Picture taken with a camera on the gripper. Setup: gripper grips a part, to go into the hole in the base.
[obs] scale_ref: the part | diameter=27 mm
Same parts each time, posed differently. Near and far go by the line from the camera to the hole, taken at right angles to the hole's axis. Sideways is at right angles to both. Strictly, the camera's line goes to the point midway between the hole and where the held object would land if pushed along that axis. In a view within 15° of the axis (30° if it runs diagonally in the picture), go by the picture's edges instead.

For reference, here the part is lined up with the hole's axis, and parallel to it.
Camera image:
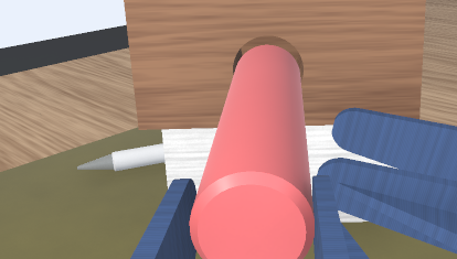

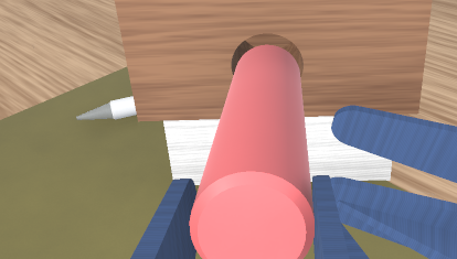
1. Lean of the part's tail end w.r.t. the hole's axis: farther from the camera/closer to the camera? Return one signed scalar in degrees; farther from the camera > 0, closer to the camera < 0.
-13

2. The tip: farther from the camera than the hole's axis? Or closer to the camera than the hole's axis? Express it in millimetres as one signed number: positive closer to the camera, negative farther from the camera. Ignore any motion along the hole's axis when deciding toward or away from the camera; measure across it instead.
-2.2

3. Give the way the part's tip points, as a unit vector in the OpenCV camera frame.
[0.00, -0.31, 0.95]

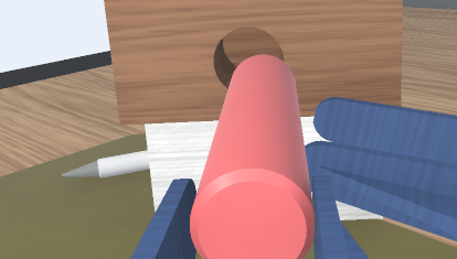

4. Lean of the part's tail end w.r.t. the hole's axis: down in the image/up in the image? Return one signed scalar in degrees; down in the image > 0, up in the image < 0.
0

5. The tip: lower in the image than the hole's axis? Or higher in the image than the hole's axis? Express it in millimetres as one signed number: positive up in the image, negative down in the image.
-7.9

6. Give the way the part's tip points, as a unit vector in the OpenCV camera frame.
[-0.02, -0.27, 0.96]

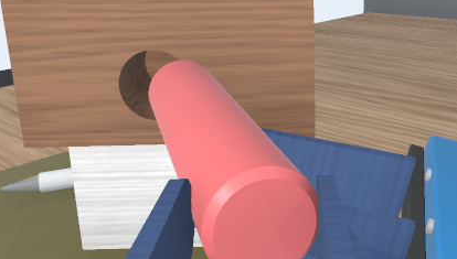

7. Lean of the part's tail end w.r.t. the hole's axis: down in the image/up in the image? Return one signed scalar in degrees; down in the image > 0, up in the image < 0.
0

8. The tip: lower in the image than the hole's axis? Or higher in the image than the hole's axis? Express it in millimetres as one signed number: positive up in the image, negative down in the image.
-1.4

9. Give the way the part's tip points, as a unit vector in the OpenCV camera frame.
[-0.32, -0.24, 0.91]

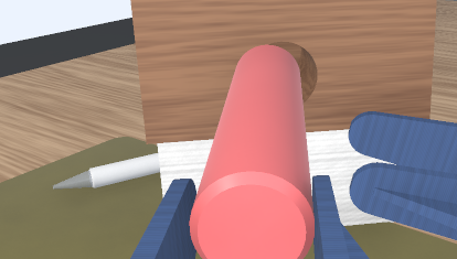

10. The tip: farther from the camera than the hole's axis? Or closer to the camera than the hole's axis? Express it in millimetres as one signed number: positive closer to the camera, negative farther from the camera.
3.4

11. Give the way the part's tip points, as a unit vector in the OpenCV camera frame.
[0.00, -0.31, 0.95]

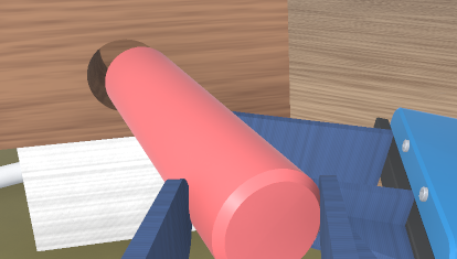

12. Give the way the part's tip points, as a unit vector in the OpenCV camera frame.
[-0.47, -0.29, 0.84]

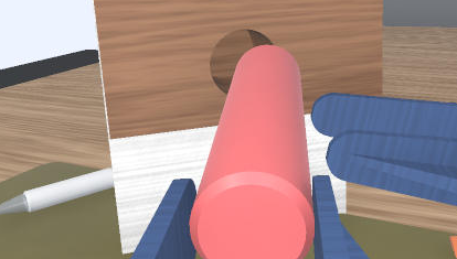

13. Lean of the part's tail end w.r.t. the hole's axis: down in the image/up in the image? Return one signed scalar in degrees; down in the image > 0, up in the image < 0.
5

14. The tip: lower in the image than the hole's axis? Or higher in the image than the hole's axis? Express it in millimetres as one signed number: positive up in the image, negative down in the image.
-2.9

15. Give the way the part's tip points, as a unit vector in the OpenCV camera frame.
[0.00, -0.31, 0.95]
